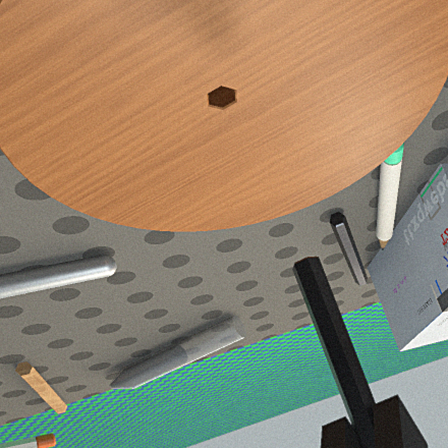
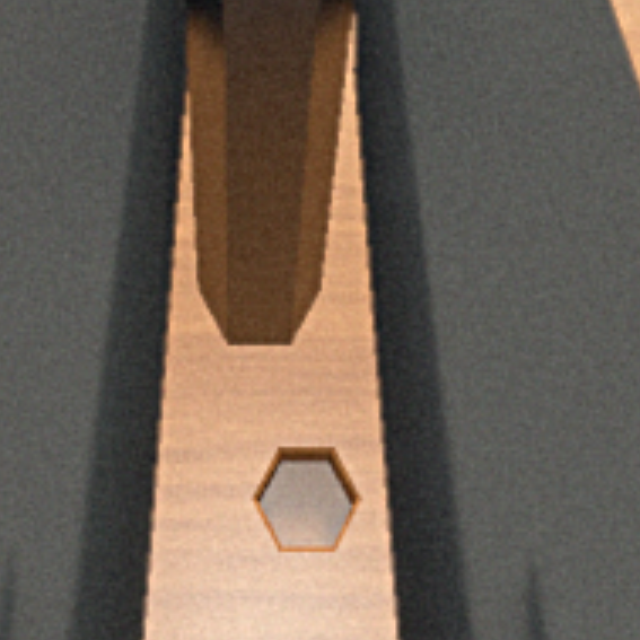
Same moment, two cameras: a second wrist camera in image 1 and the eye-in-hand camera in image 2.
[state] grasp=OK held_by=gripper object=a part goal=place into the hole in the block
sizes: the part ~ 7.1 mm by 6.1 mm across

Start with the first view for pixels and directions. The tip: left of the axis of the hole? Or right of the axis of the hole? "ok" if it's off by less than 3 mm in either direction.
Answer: right
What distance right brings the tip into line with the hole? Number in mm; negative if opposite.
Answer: -5.6
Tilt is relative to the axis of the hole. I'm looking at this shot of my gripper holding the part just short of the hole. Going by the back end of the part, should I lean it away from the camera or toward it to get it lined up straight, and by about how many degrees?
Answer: Toward the camera, 7.2°
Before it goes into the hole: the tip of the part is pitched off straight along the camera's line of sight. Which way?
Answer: Toward the lens
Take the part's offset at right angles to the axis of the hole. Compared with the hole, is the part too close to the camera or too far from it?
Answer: Too far
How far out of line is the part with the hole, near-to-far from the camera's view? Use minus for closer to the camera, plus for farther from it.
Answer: +6.2 mm
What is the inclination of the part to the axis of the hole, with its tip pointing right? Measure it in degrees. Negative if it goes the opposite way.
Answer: -1.5
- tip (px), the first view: (304, 261)
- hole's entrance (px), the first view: (222, 98)
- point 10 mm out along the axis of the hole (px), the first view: (233, 131)
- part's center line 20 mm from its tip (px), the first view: (335, 340)
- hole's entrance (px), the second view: (306, 498)
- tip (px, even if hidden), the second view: (259, 291)
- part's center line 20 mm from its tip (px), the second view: (263, 169)
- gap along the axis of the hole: 44.4 mm
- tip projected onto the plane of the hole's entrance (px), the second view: (261, 389)
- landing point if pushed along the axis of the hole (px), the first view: (249, 108)
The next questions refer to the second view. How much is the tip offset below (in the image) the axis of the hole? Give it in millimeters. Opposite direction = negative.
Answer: -7.6
